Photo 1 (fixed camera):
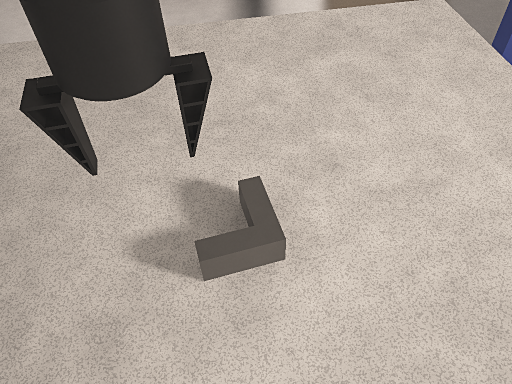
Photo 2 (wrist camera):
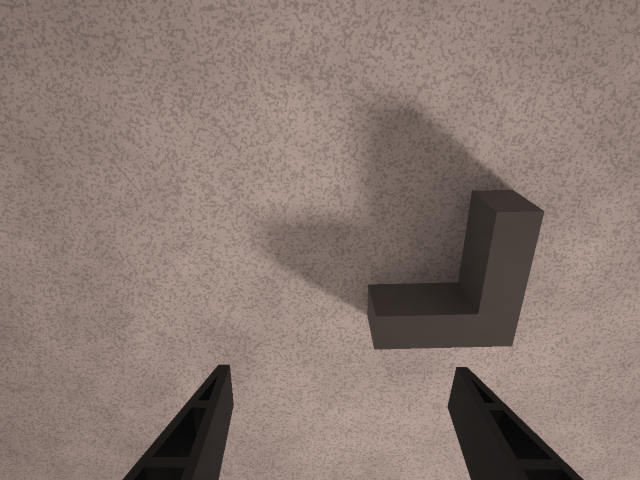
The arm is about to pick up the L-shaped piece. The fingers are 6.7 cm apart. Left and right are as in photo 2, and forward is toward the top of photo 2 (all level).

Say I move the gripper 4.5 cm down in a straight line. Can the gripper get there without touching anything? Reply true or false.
true
